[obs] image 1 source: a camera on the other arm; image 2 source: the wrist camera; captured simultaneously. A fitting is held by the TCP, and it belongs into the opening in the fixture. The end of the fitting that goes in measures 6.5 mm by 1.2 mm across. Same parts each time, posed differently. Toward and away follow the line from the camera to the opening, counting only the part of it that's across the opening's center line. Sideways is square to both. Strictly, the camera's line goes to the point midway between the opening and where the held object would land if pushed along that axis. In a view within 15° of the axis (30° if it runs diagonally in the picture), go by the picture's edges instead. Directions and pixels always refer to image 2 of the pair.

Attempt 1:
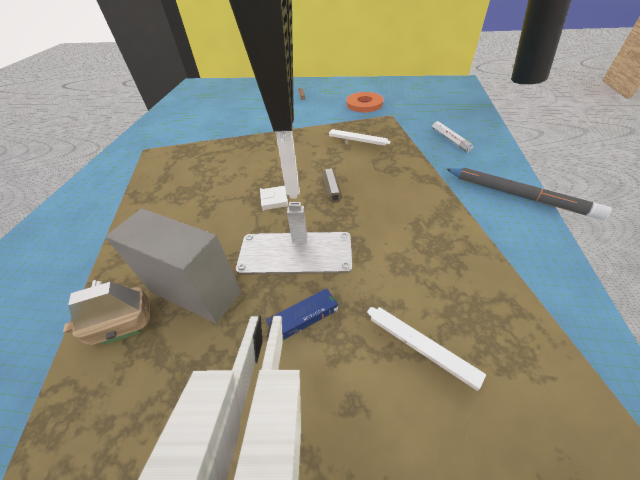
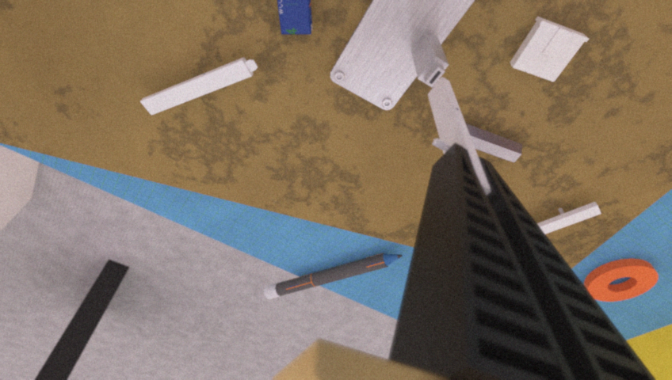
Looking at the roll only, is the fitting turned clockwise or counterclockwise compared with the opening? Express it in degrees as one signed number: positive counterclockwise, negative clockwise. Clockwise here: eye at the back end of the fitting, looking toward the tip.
0
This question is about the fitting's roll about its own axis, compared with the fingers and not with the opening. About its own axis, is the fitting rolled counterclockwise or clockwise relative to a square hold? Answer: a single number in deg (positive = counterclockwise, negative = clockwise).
0
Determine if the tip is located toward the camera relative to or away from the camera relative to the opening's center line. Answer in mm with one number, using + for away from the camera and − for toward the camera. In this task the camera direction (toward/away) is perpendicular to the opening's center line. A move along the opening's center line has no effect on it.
0.0
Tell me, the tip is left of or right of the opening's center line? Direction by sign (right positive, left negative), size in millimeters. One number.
0.0
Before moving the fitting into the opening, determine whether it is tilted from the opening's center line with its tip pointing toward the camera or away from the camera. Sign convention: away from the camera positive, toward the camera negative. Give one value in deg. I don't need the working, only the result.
0
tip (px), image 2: [436, 83]
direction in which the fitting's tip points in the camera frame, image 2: [0.04, -0.67, 0.74]

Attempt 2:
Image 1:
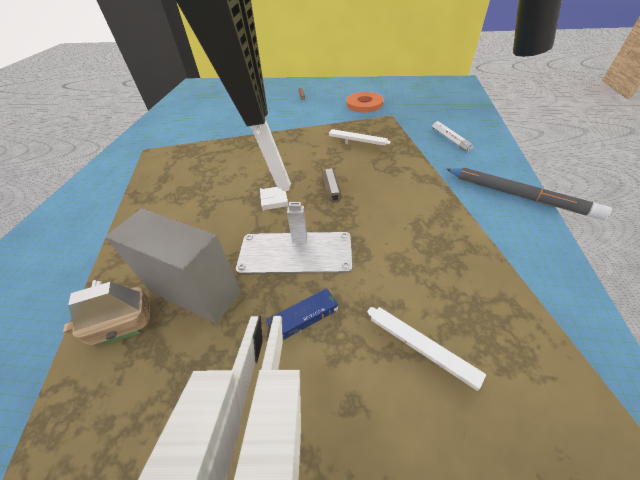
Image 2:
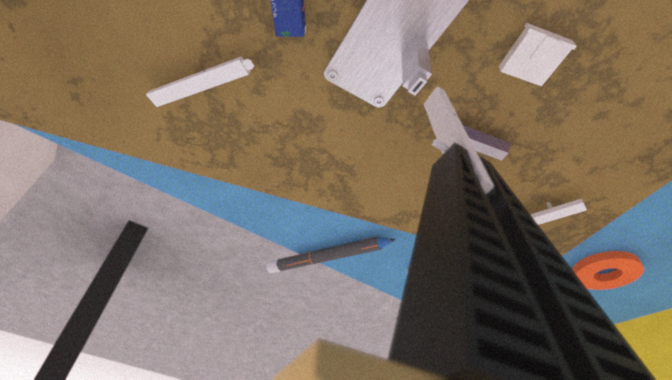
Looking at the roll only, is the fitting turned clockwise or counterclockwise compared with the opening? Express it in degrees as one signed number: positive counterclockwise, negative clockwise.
0
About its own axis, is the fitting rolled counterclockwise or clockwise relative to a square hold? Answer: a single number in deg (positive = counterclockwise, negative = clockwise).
0
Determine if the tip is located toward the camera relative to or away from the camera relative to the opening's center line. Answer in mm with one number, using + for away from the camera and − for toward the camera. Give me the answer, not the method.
-1.6
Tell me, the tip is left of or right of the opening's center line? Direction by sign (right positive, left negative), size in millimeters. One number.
6.7
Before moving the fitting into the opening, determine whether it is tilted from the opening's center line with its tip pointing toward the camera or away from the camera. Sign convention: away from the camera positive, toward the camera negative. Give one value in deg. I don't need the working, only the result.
9
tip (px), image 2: [432, 93]
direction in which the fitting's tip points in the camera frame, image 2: [0.02, -0.61, 0.80]

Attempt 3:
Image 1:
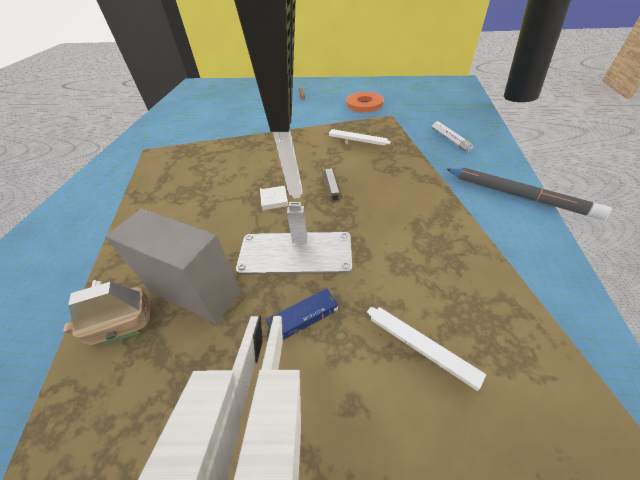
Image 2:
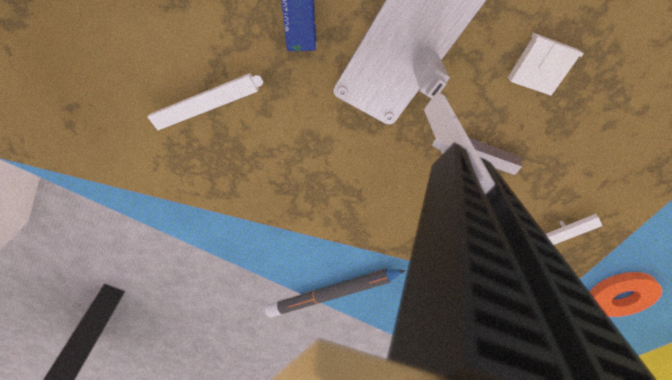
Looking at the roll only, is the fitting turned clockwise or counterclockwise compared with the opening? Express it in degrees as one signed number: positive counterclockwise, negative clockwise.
0
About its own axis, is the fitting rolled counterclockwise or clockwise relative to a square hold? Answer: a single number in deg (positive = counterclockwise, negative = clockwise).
0
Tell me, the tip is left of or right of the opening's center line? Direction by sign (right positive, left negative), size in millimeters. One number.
-3.6
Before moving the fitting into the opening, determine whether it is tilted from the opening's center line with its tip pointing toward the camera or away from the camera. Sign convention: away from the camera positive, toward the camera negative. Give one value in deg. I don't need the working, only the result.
3
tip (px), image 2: [432, 99]
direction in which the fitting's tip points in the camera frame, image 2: [0.03, -0.57, 0.82]

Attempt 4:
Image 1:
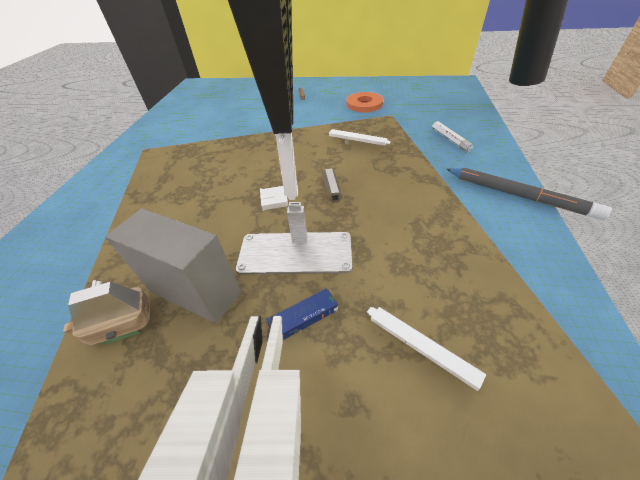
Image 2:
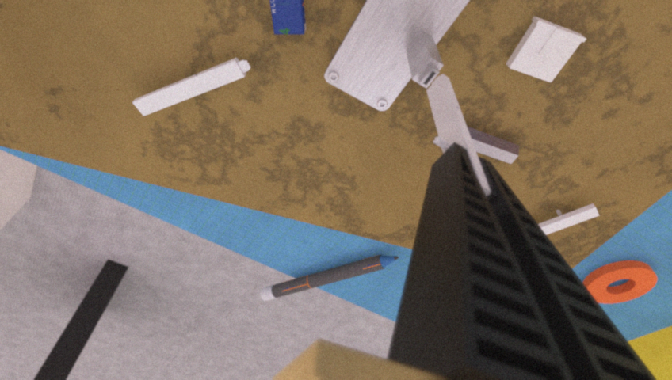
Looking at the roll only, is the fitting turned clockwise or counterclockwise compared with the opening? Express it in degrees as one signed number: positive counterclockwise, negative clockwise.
-4
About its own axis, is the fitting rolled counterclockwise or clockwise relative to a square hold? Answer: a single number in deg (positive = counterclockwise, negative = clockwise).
-4
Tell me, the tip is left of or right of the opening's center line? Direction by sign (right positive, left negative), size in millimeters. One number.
2.8
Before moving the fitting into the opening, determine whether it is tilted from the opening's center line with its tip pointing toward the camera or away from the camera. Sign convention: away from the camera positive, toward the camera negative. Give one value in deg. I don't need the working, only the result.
-2
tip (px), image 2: [436, 79]
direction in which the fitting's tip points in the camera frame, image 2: [0.04, -0.69, 0.72]

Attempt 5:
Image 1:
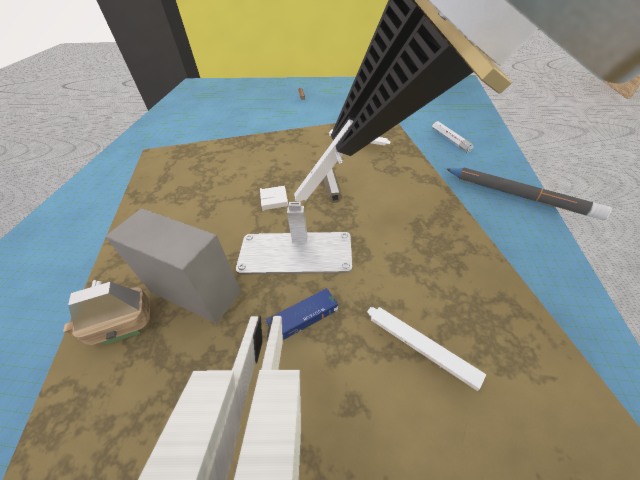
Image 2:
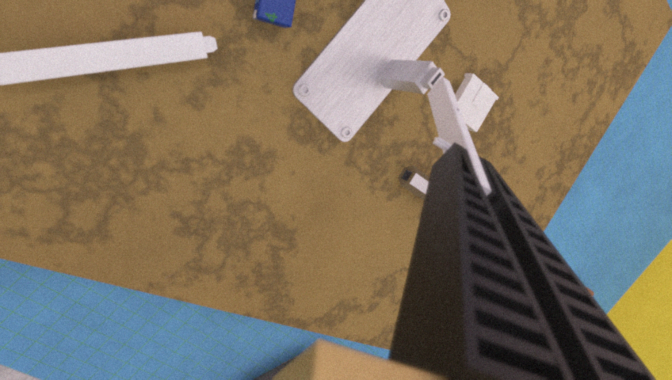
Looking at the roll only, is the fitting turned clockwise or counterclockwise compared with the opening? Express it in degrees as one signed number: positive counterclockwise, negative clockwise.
17
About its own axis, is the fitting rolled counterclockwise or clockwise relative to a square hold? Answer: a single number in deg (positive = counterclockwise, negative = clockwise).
-3
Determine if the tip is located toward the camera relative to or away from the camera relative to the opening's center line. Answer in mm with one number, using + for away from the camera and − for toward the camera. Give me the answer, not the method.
-1.6
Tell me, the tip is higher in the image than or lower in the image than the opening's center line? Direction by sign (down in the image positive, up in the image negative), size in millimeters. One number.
2.0
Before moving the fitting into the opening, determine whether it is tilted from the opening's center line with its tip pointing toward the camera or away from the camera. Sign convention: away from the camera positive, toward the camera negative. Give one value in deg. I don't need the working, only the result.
26
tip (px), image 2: [436, 83]
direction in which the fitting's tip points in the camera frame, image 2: [0.04, -0.67, 0.74]

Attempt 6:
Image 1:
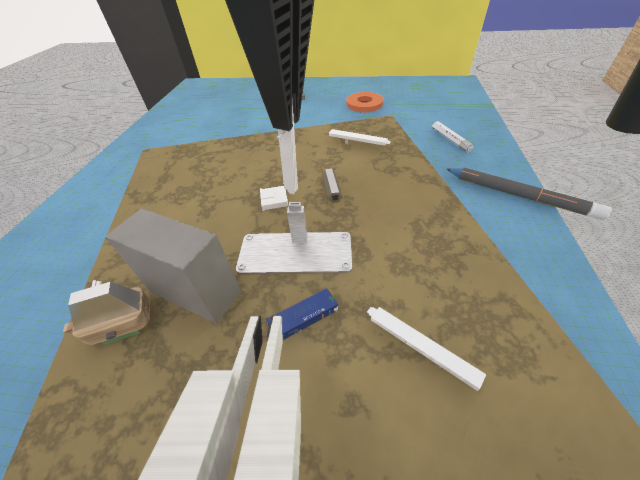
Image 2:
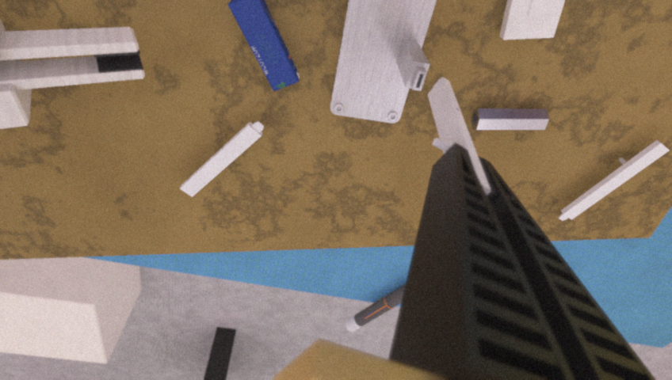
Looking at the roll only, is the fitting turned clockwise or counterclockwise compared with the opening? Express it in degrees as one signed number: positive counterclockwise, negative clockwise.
-20
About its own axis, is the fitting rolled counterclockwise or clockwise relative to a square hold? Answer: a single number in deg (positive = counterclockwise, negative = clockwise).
0
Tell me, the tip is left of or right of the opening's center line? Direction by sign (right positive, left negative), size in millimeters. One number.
6.6
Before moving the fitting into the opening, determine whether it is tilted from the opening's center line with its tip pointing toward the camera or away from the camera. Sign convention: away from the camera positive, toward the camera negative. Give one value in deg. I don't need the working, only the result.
-1
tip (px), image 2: [436, 83]
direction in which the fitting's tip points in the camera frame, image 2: [0.04, -0.67, 0.74]
